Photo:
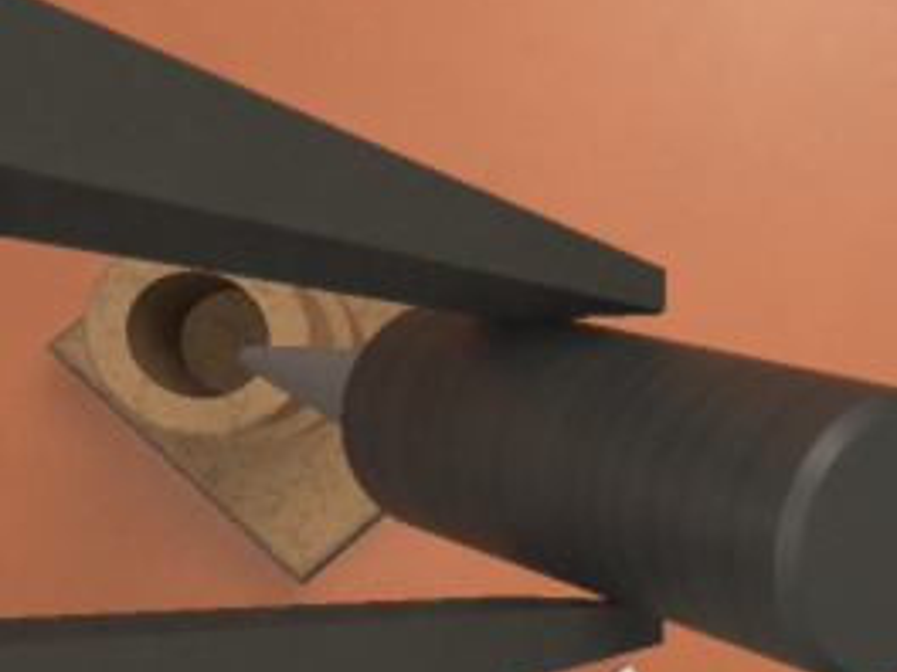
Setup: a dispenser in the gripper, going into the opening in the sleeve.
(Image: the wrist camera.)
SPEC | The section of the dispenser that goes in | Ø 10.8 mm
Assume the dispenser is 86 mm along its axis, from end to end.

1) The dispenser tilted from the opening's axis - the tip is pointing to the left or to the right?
left
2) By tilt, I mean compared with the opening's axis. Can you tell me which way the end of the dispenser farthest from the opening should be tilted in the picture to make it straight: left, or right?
Left
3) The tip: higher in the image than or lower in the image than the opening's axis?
lower
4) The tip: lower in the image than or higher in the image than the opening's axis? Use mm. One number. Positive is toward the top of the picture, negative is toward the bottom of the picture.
-2.4
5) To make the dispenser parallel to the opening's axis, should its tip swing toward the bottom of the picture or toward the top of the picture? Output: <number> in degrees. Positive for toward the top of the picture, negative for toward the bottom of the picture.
-8.5
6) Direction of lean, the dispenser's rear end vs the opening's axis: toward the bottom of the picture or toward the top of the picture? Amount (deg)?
down, 8.5 degrees
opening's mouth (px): (198, 335)
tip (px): (250, 357)
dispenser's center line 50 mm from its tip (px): (564, 447)
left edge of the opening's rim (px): (125, 334)
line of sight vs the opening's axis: 7.7 degrees
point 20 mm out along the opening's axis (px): (164, 327)
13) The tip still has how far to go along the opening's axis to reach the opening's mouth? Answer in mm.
Hard to tell when looking along the axis: probably 0 to 18 mm. A side view would settle it.
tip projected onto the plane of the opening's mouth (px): (263, 359)
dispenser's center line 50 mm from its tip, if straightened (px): (158, 343)
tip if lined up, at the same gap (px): (180, 331)
